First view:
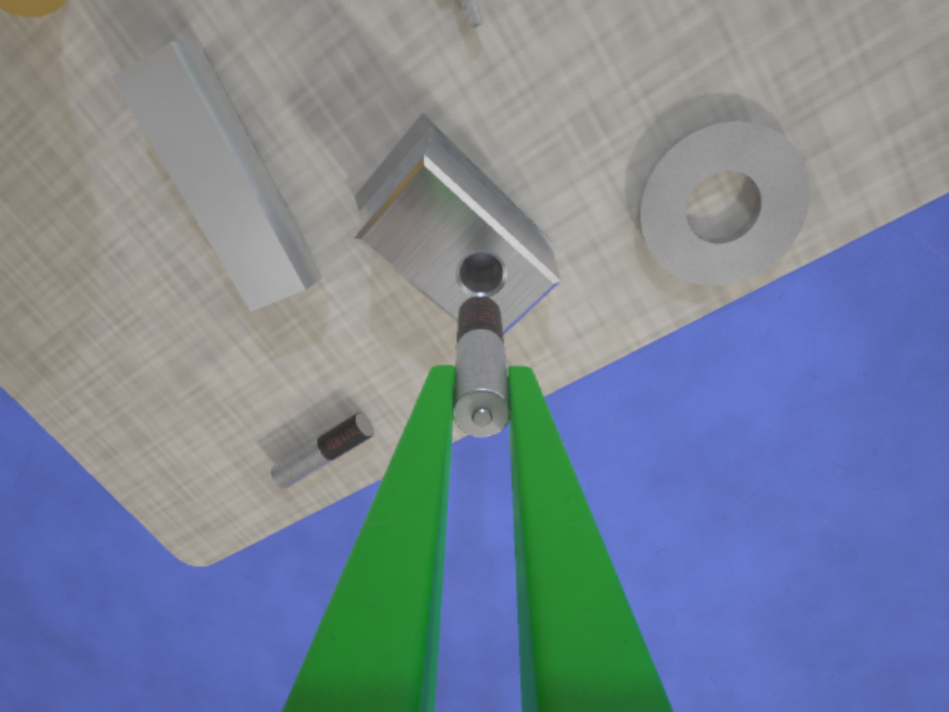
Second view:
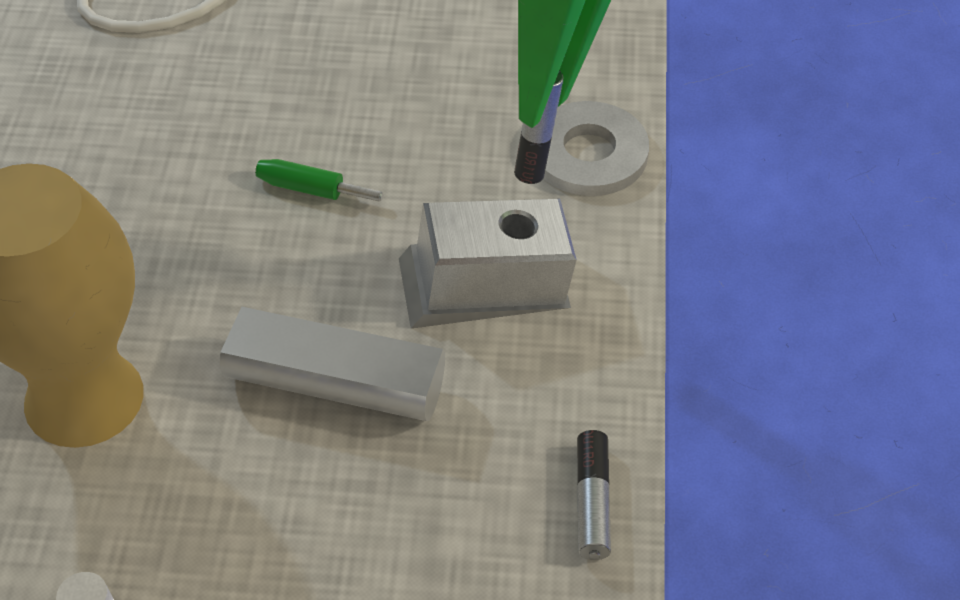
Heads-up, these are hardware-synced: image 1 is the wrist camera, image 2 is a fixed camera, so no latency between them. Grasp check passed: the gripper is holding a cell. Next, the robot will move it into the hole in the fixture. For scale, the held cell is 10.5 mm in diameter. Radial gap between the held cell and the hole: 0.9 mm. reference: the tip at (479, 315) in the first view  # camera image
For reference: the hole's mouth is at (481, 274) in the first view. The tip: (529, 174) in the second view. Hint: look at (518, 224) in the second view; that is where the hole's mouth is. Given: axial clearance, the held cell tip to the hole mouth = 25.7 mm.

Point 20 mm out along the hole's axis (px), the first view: (480, 305)
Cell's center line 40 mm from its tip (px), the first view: (481, 402)
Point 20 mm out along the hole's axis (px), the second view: (526, 185)
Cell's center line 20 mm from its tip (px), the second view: (537, 130)
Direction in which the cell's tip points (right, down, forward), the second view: [-0.11, 0.67, 0.73]
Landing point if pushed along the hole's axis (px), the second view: (518, 225)
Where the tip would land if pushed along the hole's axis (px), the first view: (480, 274)

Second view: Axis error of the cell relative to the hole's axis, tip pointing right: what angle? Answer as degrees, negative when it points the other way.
1

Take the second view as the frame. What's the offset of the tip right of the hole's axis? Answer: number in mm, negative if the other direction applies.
-0.1

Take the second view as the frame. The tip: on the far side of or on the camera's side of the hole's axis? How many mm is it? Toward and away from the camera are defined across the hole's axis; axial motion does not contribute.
Camera's side, 0.3 mm
